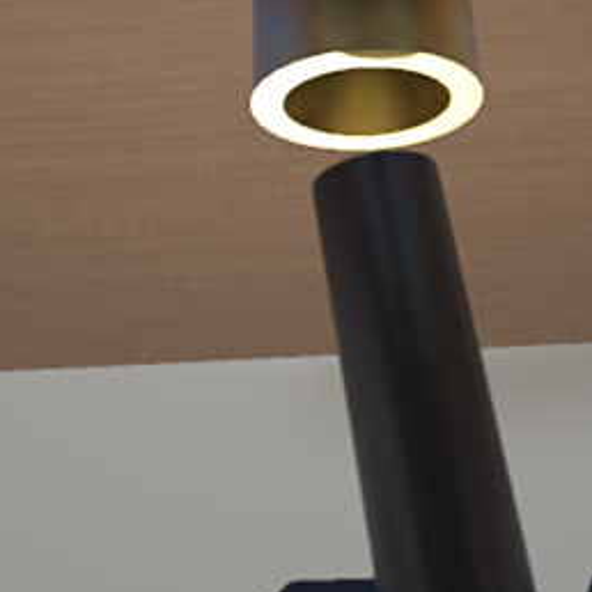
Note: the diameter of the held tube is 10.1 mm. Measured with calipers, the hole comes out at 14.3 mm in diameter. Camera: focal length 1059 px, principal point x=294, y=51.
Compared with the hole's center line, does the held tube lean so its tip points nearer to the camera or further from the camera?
further
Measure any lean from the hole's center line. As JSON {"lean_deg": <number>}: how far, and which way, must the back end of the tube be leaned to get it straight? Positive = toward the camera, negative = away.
{"lean_deg": -3.5}
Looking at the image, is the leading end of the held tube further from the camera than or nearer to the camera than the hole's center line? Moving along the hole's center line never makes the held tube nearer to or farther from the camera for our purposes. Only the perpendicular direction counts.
nearer
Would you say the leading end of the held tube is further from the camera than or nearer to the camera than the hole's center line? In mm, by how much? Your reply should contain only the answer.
nearer, 2.1 mm
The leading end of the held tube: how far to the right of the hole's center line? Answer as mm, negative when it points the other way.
0.3
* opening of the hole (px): x=366, y=103
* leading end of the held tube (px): x=374, y=179
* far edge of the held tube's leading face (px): x=376, y=205
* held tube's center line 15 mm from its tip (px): x=412, y=370
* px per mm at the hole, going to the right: 12.0
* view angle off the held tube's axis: 65.9°
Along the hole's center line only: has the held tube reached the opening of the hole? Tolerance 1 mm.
no
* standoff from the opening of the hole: 7.6 mm
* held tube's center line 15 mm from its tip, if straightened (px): x=385, y=376
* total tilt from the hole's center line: 8.0°
